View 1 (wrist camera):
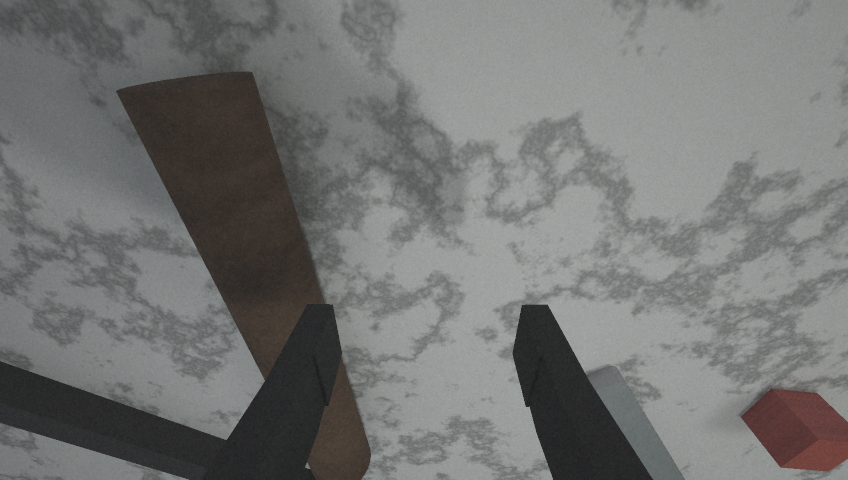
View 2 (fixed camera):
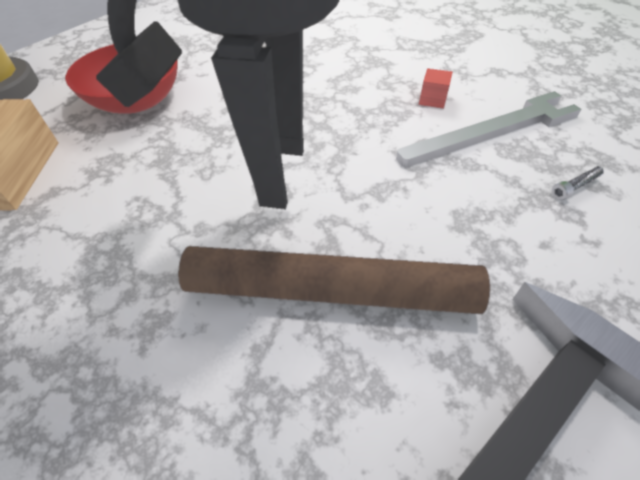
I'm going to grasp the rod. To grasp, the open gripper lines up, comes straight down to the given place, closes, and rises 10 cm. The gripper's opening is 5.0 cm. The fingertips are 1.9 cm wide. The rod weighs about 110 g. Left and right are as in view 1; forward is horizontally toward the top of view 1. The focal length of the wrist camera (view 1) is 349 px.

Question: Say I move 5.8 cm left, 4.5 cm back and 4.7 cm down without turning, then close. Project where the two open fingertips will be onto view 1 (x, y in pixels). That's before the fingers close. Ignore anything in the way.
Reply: (248, 321) and (355, 322)

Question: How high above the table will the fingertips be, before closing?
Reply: 0.8 cm

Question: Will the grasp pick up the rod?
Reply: Yes.

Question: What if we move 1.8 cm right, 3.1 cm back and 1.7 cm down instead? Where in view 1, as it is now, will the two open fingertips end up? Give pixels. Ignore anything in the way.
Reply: (407, 355) and (543, 355)

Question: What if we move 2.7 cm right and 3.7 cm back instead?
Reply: (433, 408) and (582, 409)
